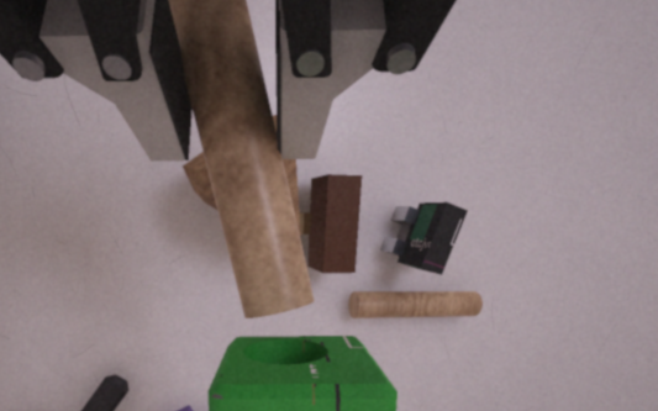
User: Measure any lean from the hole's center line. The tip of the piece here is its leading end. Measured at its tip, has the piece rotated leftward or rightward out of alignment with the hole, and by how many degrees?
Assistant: Rightward, 13°
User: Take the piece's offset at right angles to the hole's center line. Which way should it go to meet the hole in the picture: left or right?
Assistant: Right
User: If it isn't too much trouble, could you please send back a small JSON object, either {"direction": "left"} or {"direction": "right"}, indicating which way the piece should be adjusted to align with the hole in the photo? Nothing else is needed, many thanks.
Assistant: {"direction": "right"}
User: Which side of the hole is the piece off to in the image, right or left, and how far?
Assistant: Left, 1 mm
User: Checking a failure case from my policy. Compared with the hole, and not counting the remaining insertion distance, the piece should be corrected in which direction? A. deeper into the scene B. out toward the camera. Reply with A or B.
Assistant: B
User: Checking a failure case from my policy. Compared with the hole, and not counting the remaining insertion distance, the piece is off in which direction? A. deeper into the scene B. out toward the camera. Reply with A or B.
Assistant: A
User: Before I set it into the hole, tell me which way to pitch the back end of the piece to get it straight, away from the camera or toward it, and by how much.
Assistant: Toward the camera by 5°
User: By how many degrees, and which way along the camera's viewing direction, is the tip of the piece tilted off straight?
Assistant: 5° toward the camera
